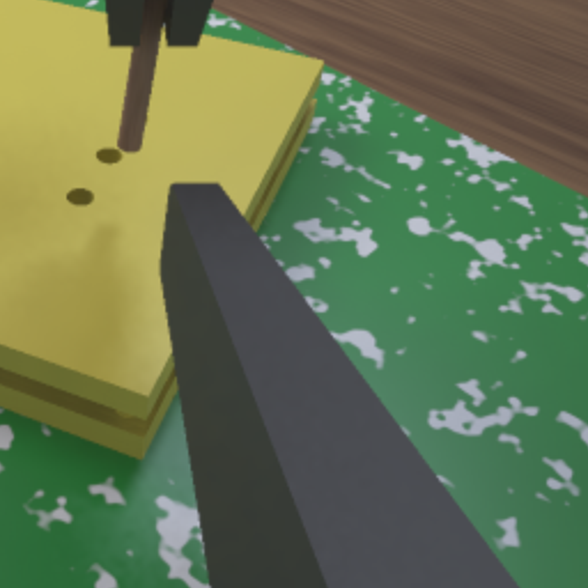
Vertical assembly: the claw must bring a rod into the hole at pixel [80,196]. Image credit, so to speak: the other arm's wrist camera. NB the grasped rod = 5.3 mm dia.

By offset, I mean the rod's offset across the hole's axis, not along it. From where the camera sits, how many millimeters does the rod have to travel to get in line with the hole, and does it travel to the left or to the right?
10 mm, to the left

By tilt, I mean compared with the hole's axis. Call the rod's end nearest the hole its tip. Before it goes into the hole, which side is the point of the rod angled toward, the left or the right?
It's angled toward the left.

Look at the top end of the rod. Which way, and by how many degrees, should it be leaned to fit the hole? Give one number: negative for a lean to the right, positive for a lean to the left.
+5°

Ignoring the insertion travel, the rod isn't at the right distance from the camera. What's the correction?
Move it farther from the camera.

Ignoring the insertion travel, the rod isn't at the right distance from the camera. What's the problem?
It's too close to the camera.

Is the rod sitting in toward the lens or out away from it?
in
